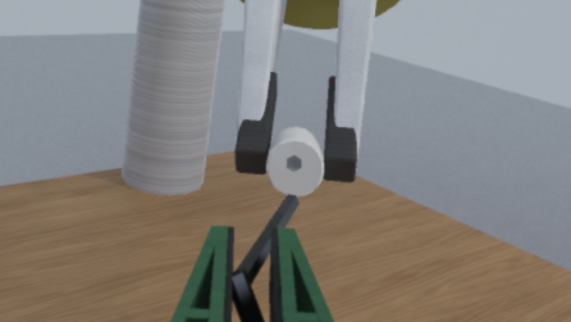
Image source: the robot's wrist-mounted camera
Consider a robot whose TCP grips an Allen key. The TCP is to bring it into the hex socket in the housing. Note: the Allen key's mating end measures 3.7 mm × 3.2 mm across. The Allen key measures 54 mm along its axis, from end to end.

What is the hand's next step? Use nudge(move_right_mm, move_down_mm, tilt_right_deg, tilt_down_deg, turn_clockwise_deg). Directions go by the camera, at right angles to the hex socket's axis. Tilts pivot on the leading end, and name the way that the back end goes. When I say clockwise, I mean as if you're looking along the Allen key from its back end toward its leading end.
nudge(0.4, -6.3, 8, 0, 23)
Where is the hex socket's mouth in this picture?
(293, 163)
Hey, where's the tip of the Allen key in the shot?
(291, 201)
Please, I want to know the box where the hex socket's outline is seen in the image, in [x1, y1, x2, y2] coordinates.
[286, 155, 301, 171]
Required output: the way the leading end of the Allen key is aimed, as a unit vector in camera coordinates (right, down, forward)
[0.24, -0.03, 0.97]
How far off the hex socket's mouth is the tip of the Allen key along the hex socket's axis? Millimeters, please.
Hard to tell from nearly end-on: about 4 to 24 mm. A side view would settle it.
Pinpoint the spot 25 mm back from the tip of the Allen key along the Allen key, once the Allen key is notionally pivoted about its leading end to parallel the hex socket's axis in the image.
(289, 236)
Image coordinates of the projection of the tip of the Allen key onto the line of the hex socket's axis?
(293, 173)
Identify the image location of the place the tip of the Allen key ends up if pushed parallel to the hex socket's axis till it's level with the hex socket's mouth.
(292, 189)
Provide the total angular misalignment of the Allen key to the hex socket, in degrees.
8
